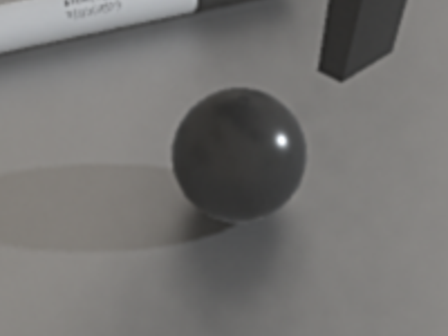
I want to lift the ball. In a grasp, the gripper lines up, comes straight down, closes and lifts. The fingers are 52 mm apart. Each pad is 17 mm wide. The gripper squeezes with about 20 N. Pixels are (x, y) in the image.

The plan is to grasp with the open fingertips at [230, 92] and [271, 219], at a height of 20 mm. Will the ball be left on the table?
No.
